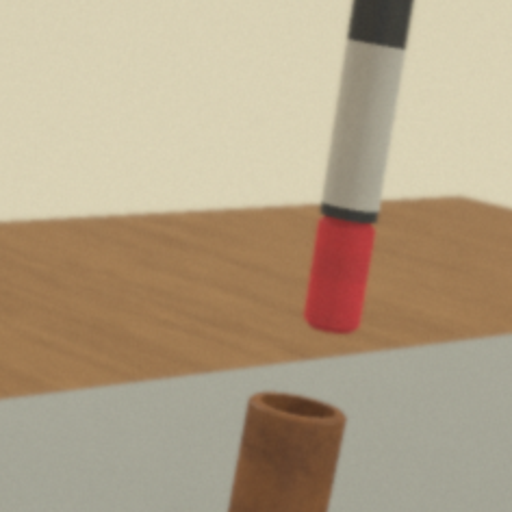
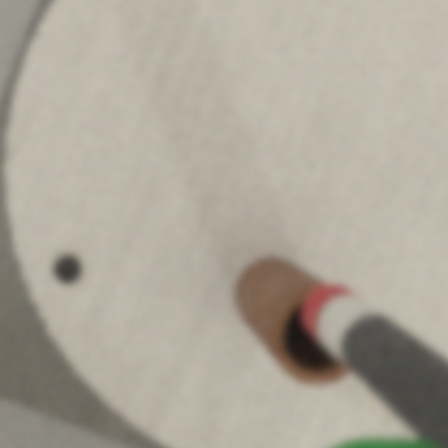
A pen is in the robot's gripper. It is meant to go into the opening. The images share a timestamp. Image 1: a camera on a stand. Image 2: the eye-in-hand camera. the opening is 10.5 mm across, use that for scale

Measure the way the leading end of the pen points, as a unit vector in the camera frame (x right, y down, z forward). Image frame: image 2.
[-0.17, 0.05, 0.98]
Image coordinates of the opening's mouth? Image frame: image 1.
(298, 406)
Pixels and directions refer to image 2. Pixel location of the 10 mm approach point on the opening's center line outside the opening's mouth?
(327, 343)
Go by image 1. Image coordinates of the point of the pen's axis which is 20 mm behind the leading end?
(354, 176)
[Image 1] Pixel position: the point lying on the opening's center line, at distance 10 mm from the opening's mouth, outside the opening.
(312, 335)
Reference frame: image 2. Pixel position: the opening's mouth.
(319, 336)
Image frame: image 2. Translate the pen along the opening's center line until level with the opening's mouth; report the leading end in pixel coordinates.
(320, 303)
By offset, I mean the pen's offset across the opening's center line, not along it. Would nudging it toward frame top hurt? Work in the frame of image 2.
Yes
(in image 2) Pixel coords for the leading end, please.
(330, 310)
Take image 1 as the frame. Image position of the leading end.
(330, 329)
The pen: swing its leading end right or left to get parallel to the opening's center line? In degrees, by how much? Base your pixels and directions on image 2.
1 degree right
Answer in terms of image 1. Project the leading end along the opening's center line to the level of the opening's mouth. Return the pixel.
(313, 416)
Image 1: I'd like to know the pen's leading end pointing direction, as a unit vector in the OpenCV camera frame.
[-0.17, 0.92, 0.36]
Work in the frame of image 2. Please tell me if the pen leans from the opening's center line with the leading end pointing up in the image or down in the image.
Up
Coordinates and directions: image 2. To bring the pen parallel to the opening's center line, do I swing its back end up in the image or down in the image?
Up
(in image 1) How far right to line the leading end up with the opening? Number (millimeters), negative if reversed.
-2
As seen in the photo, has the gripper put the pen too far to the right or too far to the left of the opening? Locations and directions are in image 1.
It has put it too far to the right.
